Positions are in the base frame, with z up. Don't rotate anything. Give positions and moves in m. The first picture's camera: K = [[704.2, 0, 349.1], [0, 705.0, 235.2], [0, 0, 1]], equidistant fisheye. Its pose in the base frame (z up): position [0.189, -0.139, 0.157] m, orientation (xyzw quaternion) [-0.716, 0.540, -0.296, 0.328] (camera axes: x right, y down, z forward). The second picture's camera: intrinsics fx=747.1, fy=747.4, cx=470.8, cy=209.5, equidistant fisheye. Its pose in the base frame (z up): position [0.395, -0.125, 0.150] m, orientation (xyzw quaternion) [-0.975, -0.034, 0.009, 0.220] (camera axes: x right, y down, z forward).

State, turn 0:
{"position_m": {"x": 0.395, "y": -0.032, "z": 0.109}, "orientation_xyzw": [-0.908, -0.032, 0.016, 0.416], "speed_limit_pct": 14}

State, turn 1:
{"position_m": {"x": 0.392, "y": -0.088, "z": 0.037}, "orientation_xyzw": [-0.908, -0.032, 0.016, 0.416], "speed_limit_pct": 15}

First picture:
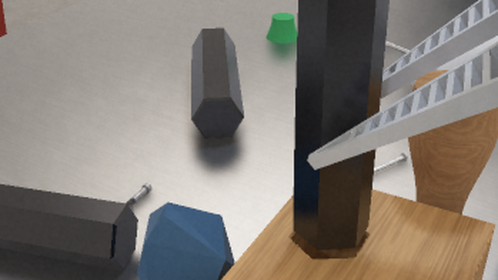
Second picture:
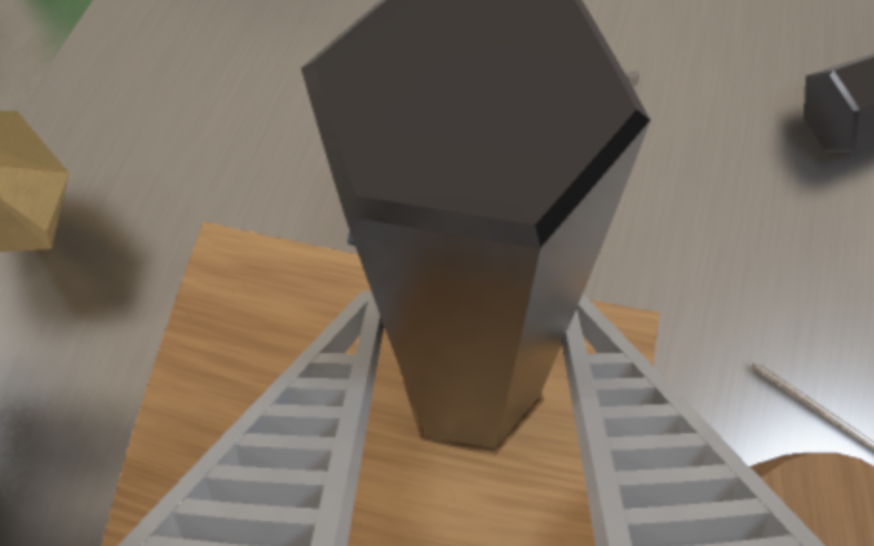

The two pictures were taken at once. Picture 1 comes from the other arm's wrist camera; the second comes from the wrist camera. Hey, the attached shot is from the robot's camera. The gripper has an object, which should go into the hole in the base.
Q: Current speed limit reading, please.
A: 15%
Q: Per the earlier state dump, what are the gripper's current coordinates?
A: {"x": 0.392, "y": -0.088, "z": 0.037}
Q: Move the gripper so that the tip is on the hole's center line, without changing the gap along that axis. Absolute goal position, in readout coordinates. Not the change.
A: {"x": 0.392, "y": -0.088, "z": 0.037}
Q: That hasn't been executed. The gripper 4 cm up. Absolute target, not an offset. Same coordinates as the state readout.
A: {"x": 0.392, "y": -0.088, "z": 0.077}
